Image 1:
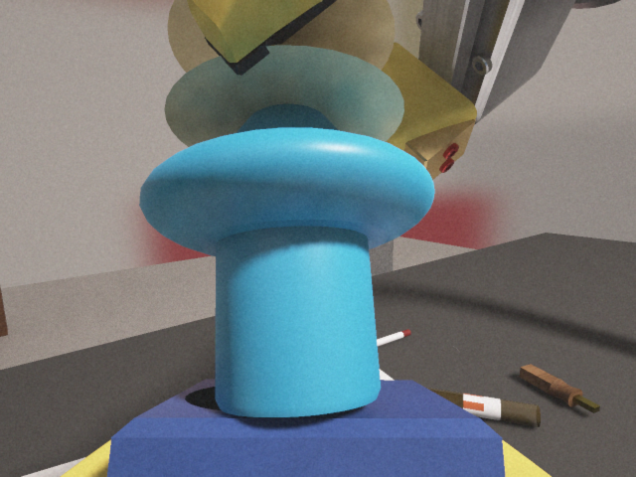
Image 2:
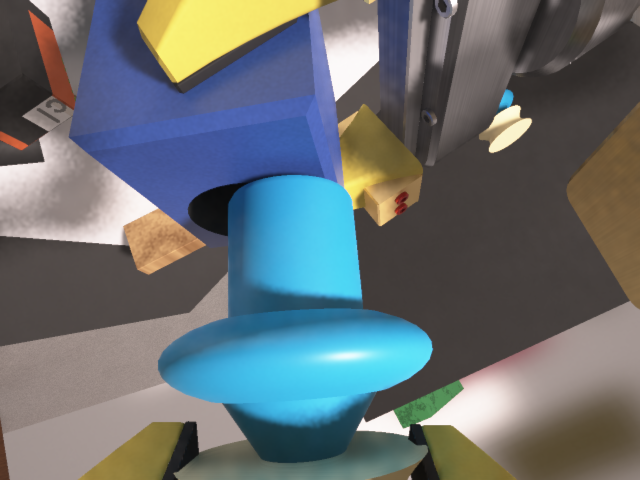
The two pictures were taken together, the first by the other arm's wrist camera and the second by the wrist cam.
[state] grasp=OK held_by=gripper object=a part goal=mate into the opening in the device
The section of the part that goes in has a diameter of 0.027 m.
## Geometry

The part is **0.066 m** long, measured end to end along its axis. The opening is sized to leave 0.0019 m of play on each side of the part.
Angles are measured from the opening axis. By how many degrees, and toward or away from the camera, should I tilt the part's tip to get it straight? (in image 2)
4 degrees, away from the camera.

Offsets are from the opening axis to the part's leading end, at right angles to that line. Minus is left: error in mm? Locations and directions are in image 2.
8.2 mm

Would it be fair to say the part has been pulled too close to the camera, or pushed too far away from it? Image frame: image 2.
pulled

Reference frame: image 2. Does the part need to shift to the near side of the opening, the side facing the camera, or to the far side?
far

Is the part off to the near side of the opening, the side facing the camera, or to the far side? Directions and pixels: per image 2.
near
